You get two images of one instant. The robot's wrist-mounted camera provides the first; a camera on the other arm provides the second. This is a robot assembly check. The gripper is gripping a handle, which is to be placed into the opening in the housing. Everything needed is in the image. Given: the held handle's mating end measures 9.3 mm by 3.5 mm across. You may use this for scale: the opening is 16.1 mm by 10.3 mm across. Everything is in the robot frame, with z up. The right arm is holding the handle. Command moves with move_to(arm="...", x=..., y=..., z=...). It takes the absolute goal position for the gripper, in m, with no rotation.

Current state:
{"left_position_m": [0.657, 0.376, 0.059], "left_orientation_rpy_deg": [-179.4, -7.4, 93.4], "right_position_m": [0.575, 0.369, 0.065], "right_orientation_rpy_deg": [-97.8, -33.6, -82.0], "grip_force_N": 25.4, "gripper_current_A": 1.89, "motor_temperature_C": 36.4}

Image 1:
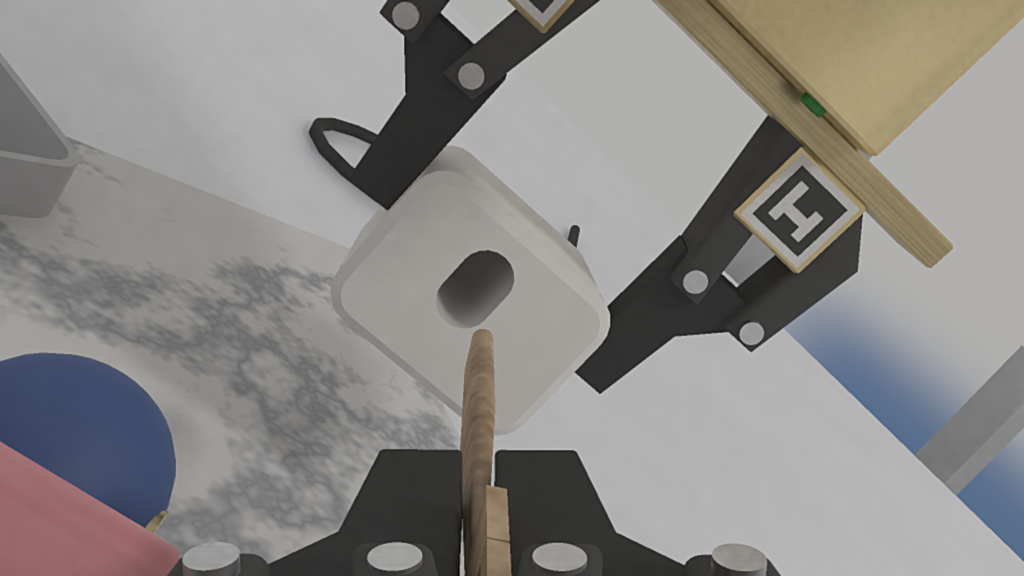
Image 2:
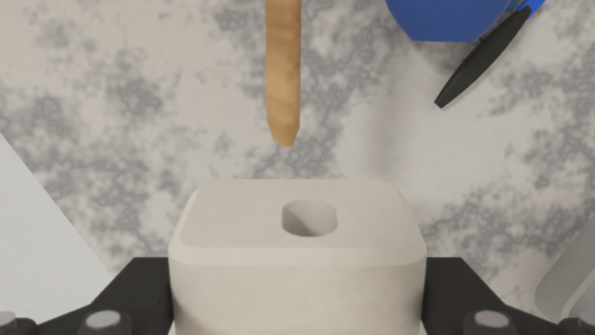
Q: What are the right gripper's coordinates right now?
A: [0.575, 0.369, 0.065]
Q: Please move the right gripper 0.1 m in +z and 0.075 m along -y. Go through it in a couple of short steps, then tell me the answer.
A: Now at [0.575, 0.369, 0.065]
Move by [0.000, -0.075, 0.100]
x: 0.575 + 0.000 = 0.575
y: 0.369 - 0.075 = 0.294
z: 0.065 + 0.100 = 0.165
Answer: move_to(arm="right", x=0.575, y=0.294, z=0.165)
